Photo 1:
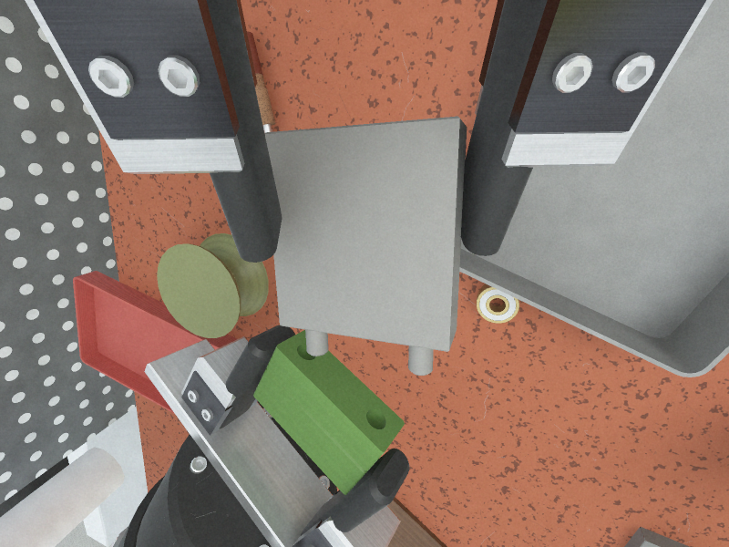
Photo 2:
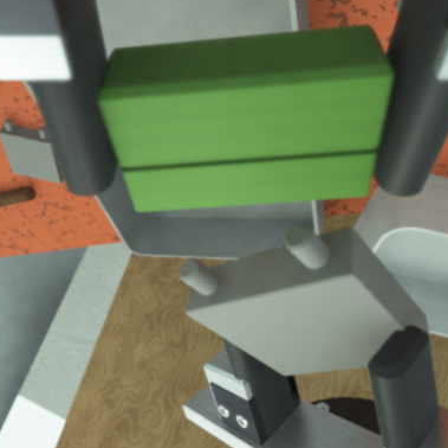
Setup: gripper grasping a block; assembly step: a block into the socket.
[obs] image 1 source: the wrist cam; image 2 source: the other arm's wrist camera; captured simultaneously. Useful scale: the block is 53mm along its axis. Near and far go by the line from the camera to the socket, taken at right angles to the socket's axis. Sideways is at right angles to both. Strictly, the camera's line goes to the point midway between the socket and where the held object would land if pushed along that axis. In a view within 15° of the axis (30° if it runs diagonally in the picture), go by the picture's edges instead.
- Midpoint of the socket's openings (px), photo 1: (340, 384)
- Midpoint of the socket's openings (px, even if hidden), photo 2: (248, 177)
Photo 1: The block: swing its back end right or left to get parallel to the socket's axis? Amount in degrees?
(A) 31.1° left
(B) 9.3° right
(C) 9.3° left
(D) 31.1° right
D
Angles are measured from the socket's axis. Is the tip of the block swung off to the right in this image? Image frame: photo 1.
Yes.
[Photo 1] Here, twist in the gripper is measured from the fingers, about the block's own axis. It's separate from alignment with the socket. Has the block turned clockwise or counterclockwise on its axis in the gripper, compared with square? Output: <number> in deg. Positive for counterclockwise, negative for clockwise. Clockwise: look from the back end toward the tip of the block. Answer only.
-24.3
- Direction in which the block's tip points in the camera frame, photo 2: [-0.61, -0.53, -0.59]
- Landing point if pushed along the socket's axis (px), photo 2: (231, 196)
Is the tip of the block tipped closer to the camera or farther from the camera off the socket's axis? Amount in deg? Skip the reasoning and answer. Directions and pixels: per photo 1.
Closer, 6.2°
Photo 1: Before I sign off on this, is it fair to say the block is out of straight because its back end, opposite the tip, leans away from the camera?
Yes
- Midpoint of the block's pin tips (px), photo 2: (237, 253)
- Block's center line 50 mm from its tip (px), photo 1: (362, 145)
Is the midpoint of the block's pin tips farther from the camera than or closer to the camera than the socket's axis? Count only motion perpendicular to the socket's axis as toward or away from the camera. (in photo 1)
Closer
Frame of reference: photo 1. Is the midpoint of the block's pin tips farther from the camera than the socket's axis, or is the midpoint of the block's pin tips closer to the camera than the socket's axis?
Closer
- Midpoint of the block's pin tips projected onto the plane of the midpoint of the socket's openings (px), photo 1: (339, 400)
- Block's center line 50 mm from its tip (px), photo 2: (345, 344)
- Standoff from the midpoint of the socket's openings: 16 mm
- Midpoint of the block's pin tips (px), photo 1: (366, 360)
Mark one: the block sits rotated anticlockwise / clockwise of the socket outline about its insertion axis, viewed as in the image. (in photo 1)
anticlockwise
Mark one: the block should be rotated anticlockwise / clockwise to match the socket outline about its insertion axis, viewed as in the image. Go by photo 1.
clockwise
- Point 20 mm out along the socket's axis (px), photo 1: (372, 335)
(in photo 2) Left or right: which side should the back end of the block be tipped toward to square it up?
Left
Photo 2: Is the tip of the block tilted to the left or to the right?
The tip is tilted to the left.
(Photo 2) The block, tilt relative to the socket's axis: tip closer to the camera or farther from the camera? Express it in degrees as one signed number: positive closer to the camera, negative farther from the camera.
-1.5
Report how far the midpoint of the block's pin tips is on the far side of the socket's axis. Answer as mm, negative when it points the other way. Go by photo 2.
-4
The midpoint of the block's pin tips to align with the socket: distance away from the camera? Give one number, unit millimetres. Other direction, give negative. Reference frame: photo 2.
4
